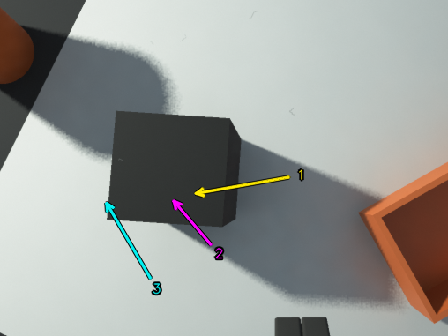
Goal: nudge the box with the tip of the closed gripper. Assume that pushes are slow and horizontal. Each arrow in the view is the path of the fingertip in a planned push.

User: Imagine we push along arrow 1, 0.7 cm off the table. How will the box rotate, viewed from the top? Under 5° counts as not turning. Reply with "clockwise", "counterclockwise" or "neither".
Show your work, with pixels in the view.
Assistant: The push goes from [288, 177] to [196, 193].
In the view, it goes mostly left.
The center of mass is at [184, 172]. Projected to the push's height, it's at [194, 175].
The push's line passes below the center of mass.
Pushing left, below the center of mass, turns it clockwise.
Answer: clockwise
